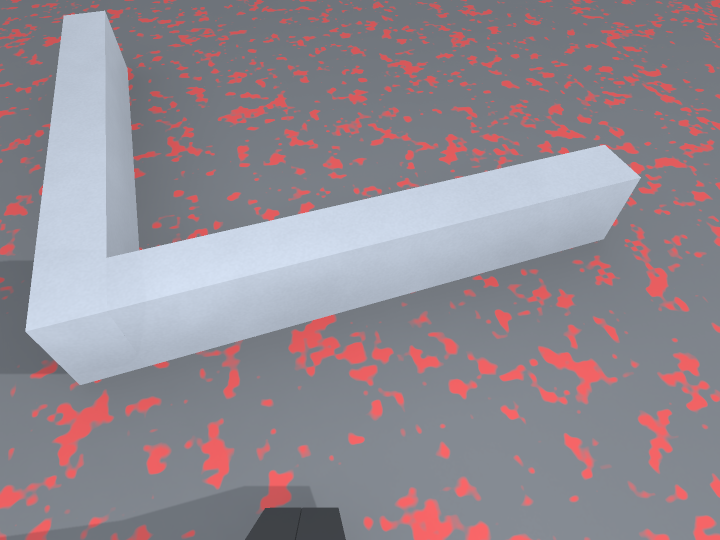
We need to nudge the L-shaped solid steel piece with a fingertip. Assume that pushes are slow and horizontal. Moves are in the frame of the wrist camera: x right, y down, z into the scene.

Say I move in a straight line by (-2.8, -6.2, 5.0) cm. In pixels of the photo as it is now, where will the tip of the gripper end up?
(231, 233)

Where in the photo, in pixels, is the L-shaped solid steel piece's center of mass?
(221, 191)

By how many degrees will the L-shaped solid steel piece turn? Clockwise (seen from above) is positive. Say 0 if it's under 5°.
0

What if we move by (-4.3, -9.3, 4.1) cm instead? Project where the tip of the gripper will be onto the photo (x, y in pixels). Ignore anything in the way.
(169, 121)

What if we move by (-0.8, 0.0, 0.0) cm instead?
(263, 528)

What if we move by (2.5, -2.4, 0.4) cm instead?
(426, 401)
